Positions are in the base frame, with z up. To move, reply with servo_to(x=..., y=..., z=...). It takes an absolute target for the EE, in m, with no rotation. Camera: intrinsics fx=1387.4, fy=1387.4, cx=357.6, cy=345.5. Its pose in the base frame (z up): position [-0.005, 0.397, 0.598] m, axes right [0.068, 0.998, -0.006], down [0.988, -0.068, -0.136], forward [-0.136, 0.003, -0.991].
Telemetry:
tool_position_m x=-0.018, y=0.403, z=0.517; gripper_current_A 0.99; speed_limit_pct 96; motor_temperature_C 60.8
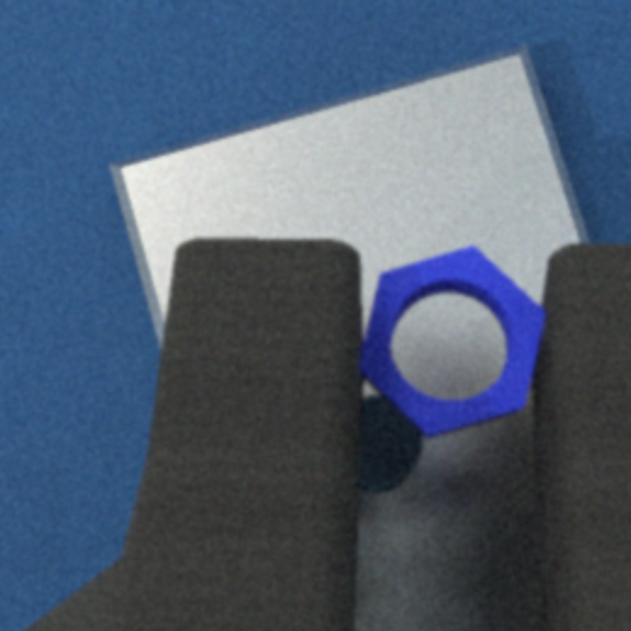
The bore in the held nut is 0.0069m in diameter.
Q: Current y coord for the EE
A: 0.403

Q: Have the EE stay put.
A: servo_to(x=-0.018, y=0.403, z=0.517)

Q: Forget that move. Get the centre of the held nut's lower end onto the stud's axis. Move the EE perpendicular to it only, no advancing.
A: servo_to(x=-0.013, y=0.398, z=0.517)
